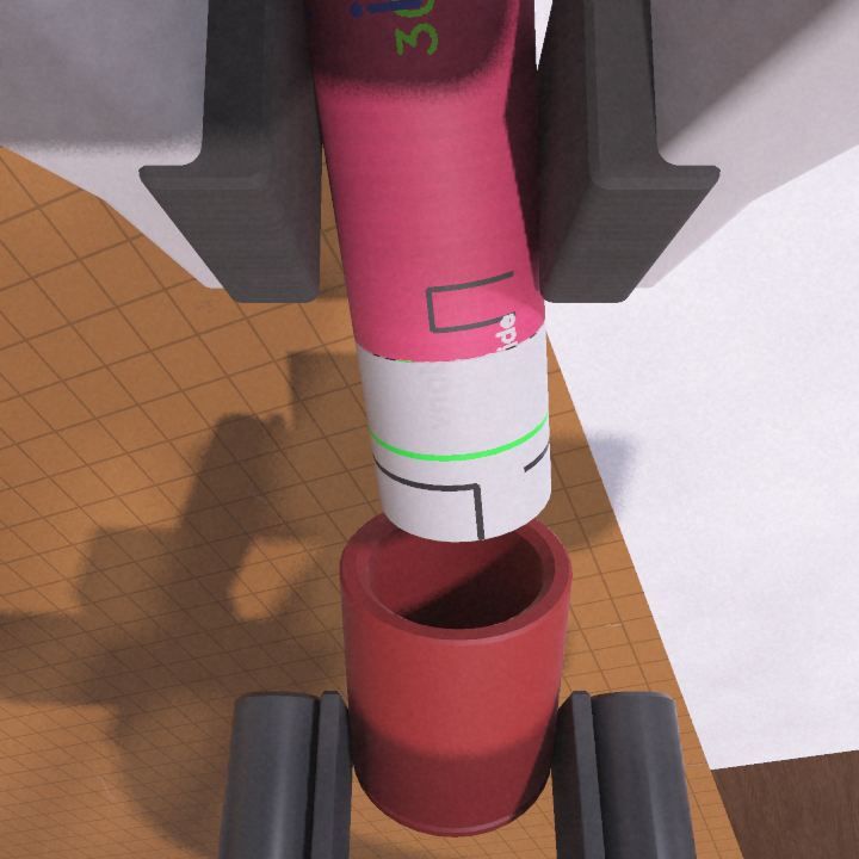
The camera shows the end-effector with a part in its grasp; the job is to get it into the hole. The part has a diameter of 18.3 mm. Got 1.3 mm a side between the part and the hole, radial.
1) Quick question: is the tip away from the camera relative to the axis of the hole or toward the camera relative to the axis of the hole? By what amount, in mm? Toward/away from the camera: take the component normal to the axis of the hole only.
2 mm toward
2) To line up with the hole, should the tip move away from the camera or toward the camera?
away
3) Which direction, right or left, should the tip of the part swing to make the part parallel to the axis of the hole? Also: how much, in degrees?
6° left
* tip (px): [465, 492]
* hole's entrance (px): [455, 559]
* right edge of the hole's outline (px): [544, 562]
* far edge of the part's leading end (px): [465, 448]
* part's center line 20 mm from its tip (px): [448, 318]
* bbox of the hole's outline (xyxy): [366, 509, 545, 620]
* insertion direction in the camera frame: [0.00, 0.87, 0.49]
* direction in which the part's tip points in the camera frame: [0.10, 0.87, 0.49]
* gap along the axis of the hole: 11 mm
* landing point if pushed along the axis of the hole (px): [463, 573]
